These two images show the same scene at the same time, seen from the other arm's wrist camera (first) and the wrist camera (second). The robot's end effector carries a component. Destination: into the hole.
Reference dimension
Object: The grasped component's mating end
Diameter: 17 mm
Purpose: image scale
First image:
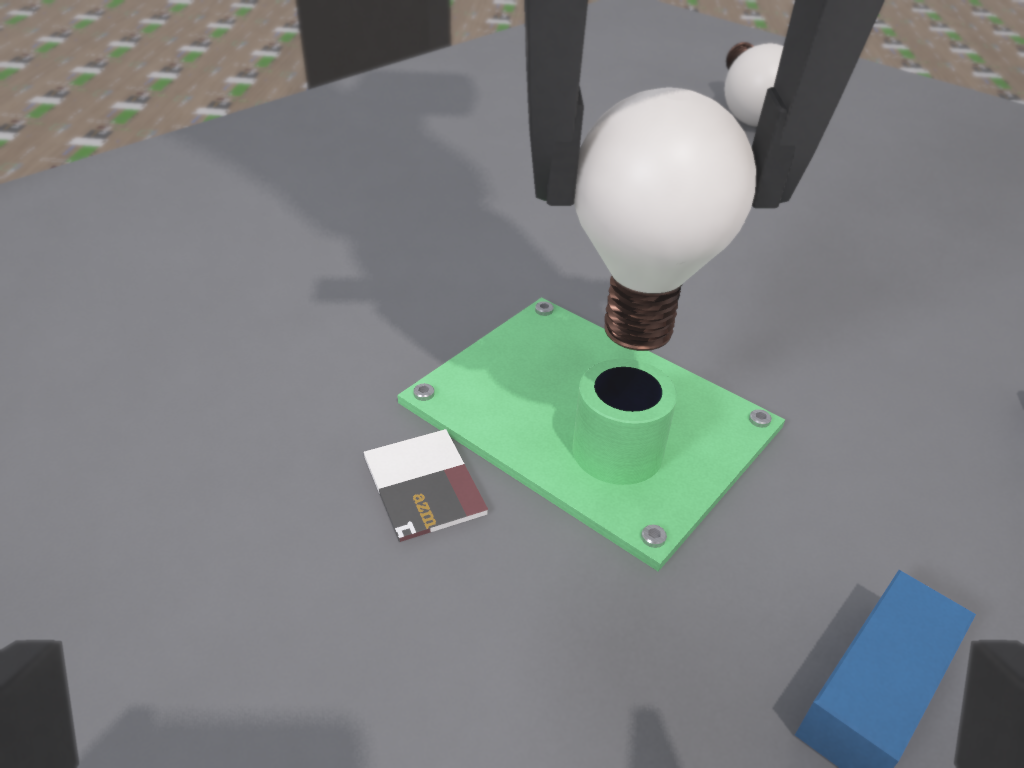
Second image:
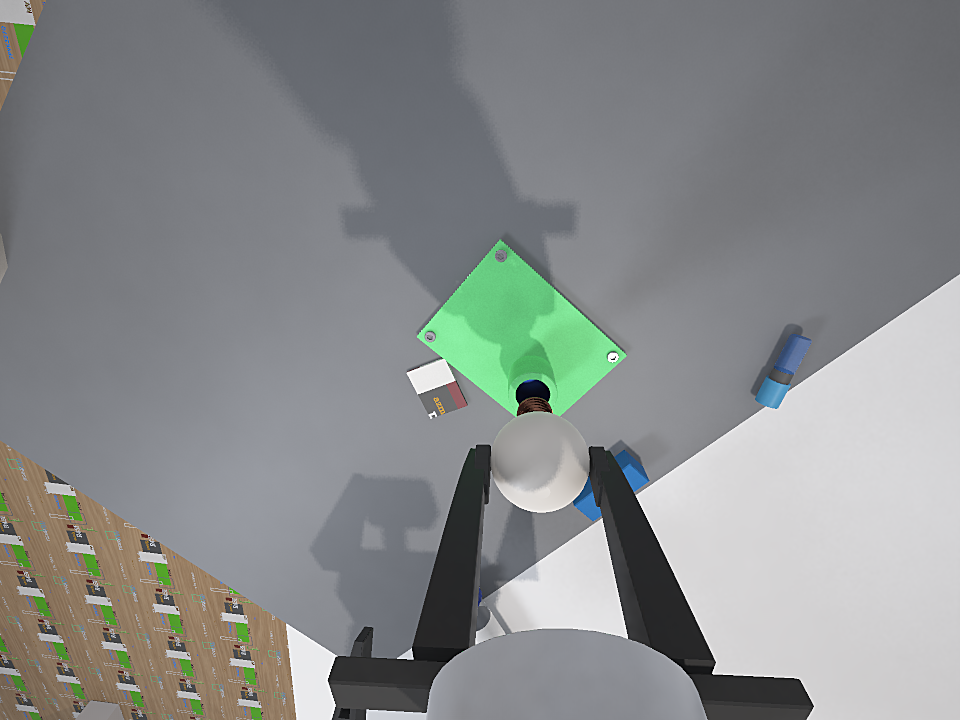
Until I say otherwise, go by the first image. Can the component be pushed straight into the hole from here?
Yes. It's lined up and straight, so push it straight in.

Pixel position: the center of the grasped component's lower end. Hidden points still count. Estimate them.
[637, 331]

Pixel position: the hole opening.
[628, 388]

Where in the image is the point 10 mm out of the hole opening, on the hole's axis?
[633, 358]

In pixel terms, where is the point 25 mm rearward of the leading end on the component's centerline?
[652, 241]

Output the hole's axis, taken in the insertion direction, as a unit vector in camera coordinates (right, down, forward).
[-0.03, 0.75, 0.66]

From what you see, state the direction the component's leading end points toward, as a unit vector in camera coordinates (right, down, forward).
[-0.04, 0.75, 0.66]

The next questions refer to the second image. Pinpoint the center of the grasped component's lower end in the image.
[534, 412]

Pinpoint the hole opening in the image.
[532, 395]

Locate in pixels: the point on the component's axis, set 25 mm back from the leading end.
[537, 441]

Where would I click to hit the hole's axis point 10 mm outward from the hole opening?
[533, 404]

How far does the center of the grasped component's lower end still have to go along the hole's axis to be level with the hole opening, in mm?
18.3 mm

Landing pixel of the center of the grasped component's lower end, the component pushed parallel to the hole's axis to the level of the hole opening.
[532, 394]

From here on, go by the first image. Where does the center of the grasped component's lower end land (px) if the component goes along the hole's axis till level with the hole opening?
[628, 387]
